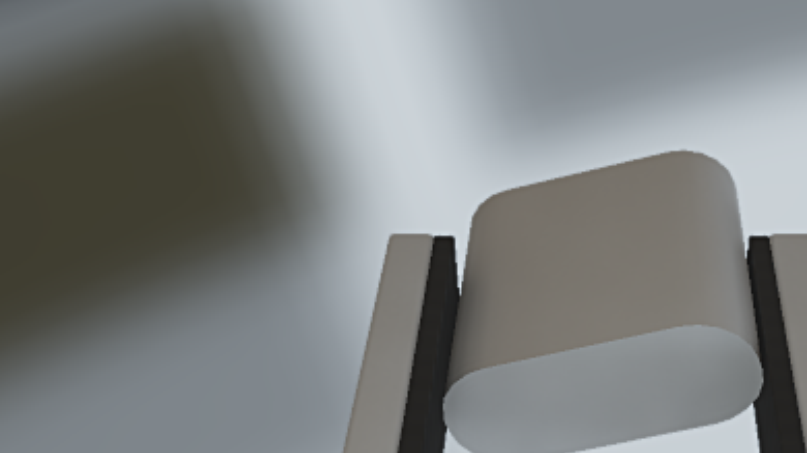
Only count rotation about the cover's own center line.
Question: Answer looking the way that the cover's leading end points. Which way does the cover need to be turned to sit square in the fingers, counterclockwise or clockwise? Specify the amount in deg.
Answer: clockwise, 17°
